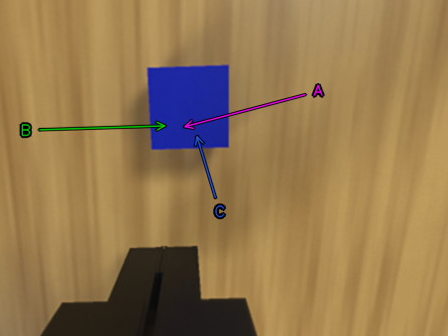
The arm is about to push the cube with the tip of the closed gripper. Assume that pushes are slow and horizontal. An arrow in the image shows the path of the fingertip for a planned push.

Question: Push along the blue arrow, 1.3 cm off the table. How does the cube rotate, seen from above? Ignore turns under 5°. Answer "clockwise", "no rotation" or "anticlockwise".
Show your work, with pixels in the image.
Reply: The push goes from (215, 197) to (197, 136).
In the image, it goes mostly up.
The center of mass is at (188, 108).
The push's line passes through the center of mass.
Pushing up, through the center of mass, slides it with almost no turn.
Answer: no rotation
